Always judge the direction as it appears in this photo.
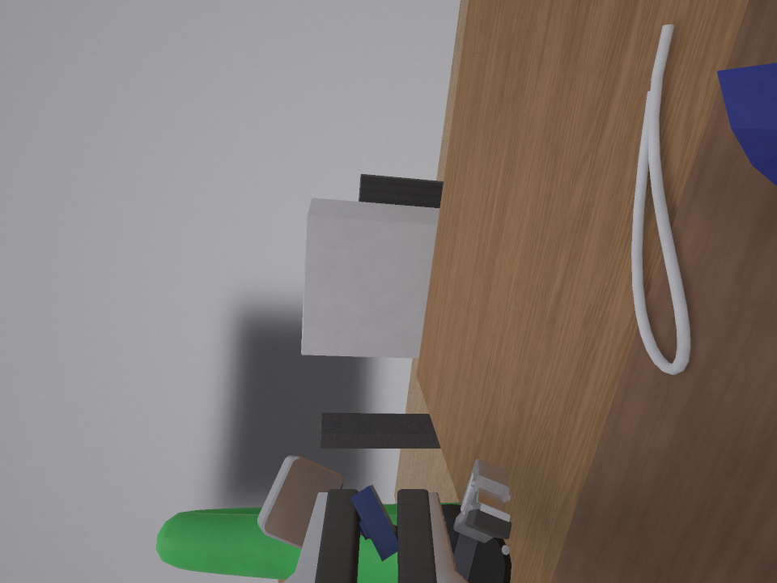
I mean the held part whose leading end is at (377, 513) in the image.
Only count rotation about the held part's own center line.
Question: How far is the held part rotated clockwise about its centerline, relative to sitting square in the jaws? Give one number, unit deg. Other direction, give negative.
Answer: -30.0
